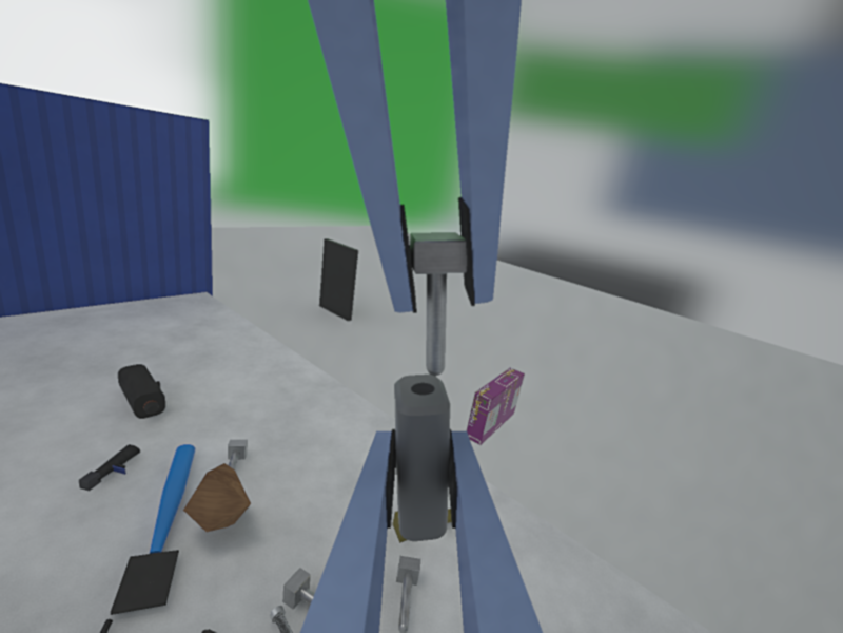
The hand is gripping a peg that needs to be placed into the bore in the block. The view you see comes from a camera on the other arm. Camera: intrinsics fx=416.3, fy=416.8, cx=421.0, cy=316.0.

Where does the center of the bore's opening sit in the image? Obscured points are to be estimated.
[422, 388]

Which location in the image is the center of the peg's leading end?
[435, 374]

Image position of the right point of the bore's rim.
[434, 388]

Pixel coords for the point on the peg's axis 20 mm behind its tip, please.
[436, 322]

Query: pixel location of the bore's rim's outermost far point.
[423, 382]

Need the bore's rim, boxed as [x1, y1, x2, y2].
[410, 382, 434, 395]

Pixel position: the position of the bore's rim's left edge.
[410, 388]

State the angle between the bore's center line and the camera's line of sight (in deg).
60

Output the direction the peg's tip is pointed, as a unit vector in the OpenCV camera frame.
[0.00, 0.94, 0.35]

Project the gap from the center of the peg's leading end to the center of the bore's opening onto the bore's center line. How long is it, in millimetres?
4.4 mm

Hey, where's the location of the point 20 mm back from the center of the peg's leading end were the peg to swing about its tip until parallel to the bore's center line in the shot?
[436, 322]

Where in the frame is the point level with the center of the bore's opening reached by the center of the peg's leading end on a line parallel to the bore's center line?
[435, 385]
